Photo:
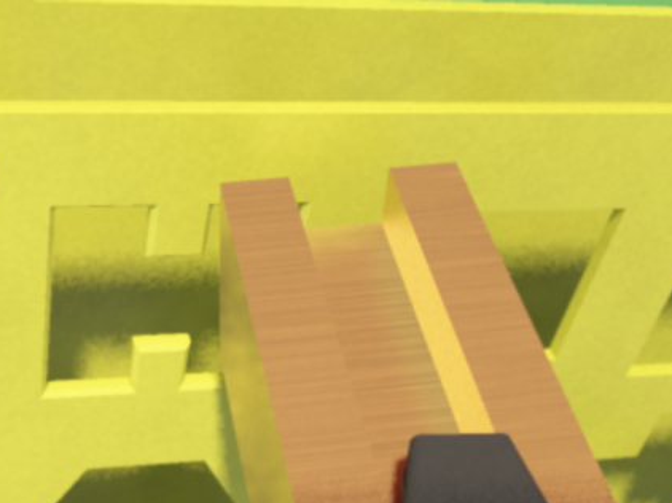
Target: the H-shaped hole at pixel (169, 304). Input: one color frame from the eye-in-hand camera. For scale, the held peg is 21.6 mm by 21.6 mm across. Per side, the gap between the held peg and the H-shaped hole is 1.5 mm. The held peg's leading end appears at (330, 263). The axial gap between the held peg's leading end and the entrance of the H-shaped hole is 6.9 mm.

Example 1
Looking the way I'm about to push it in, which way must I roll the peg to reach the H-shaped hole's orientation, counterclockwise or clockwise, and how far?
Clockwise, 8.2°.

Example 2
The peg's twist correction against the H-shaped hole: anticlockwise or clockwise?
The twist correction is clockwise.

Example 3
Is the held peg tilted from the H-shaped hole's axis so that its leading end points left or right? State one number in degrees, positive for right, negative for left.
4.1

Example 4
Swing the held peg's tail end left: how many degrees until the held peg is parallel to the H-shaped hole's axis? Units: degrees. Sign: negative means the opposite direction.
-4.1

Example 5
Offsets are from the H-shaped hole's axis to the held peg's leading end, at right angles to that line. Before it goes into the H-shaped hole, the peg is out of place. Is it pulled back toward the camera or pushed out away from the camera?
Pulled back

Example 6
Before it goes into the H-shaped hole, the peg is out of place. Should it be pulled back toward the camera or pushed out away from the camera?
Pushed out

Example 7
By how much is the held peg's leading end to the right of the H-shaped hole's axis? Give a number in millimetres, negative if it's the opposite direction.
16

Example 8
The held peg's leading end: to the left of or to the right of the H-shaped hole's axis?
right

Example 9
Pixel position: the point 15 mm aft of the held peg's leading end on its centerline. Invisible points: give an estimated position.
(366, 375)

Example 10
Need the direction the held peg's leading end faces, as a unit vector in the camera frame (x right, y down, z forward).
[-0.14, -0.72, 0.68]

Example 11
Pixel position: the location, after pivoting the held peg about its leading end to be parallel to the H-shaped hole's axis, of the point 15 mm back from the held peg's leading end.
(377, 372)

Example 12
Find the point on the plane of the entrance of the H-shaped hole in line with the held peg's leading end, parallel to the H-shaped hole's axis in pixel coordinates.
(311, 219)
